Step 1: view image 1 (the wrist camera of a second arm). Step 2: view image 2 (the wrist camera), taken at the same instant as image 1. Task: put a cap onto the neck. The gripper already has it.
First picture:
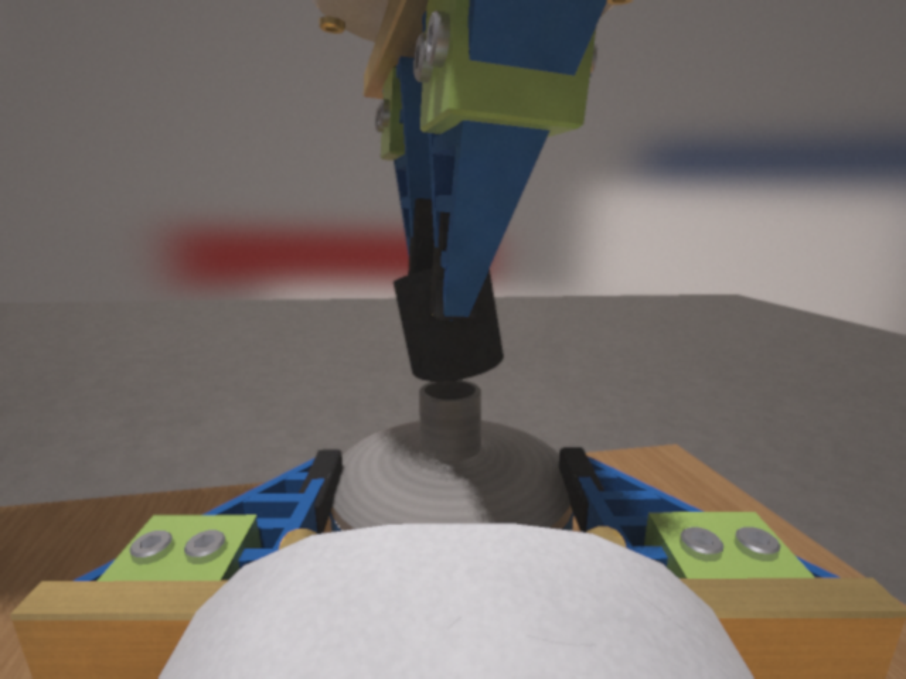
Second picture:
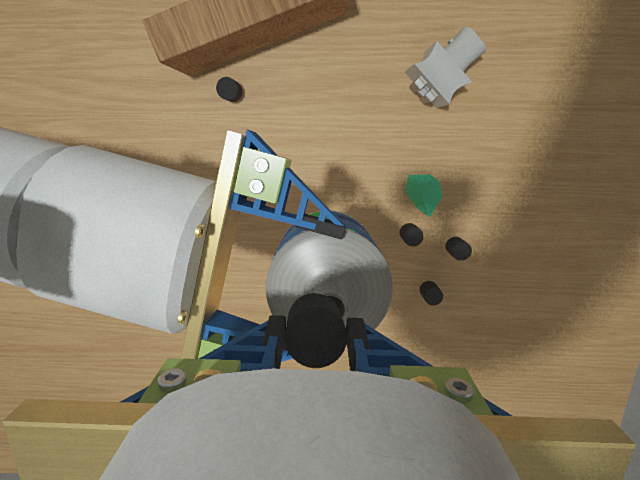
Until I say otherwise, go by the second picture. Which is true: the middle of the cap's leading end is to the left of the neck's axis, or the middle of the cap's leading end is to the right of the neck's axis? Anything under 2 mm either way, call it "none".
left
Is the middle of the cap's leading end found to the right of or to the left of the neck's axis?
left
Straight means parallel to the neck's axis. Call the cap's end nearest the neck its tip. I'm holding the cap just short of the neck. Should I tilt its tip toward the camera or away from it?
Toward the camera.
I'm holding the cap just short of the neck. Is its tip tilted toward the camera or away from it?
Away from the camera.
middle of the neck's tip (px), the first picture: (450, 389)
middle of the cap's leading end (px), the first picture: (457, 364)
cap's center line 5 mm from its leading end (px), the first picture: (453, 341)
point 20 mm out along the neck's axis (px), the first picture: (449, 298)
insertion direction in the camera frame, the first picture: [0.02, 0.97, 0.26]
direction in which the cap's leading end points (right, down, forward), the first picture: [0.18, 0.95, 0.25]
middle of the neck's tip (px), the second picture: (329, 309)
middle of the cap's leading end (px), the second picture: (314, 319)
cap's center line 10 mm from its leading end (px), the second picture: (315, 328)
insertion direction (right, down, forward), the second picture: [0.03, -0.22, 0.98]
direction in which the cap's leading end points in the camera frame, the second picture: [-0.02, -0.06, 1.00]
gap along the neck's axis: 8 mm
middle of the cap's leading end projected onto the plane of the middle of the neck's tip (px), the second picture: (314, 310)
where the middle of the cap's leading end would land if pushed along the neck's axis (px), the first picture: (458, 399)
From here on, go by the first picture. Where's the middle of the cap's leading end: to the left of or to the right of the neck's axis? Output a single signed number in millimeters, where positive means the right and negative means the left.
+2
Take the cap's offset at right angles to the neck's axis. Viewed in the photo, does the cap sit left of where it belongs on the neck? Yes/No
No
